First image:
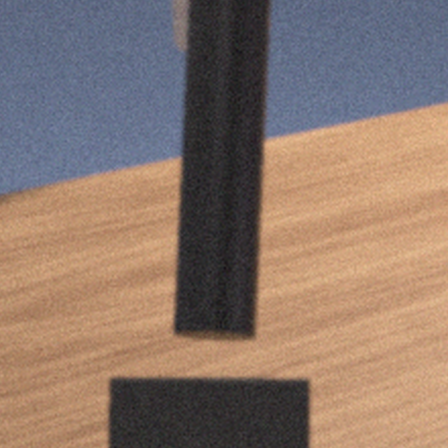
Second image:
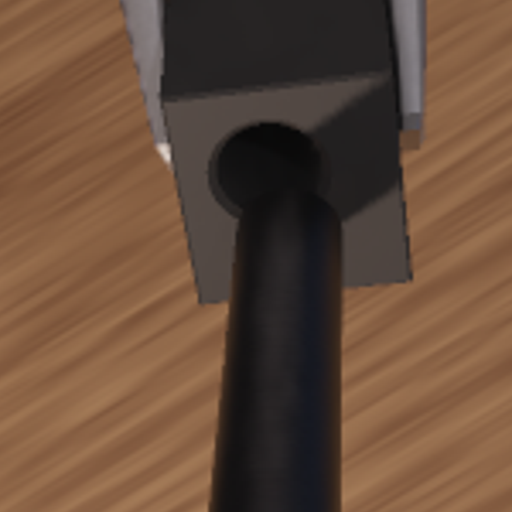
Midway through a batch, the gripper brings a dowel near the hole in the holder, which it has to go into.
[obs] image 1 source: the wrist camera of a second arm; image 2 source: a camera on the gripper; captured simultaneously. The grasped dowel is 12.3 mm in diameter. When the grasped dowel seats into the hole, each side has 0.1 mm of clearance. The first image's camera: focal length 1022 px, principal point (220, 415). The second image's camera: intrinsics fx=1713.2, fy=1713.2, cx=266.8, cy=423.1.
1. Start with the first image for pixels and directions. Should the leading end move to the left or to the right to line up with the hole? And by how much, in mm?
Right, 2 mm
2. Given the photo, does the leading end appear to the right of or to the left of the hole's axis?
Left
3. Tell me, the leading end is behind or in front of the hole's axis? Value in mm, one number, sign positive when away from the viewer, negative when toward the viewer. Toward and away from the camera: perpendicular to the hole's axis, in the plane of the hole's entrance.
4
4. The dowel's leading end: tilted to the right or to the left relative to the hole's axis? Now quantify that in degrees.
Left, 2°
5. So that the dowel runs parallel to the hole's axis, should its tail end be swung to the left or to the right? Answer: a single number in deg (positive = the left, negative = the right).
2
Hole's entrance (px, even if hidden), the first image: (226, 382)
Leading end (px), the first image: (214, 336)
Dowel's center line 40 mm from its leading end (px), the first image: (226, 65)
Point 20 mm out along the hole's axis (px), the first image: (227, 243)
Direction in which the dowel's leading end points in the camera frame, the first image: [-0.05, 1.00, -0.02]
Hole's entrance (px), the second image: (269, 174)
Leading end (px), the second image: (289, 234)
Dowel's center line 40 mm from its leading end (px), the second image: (277, 456)
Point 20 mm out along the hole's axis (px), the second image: (270, 271)
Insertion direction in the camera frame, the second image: [0.00, -0.63, 0.77]
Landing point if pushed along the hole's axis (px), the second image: (288, 201)
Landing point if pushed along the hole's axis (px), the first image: (214, 384)
